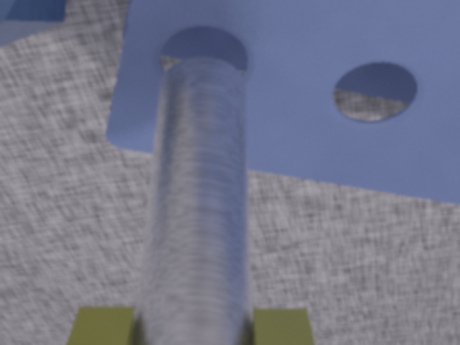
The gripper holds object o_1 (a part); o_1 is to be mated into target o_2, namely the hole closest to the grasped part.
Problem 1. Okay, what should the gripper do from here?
It's lined up and straight, so push it straight in.
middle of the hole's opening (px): x=203, y=63
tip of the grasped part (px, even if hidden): x=203, y=84
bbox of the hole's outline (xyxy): [159, 28, 247, 95]
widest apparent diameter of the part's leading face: 72 px
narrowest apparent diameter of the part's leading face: 52 px
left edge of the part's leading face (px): x=167, y=83
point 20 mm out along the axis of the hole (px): x=202, y=109
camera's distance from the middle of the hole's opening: 21.7 cm
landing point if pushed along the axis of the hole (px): x=203, y=64
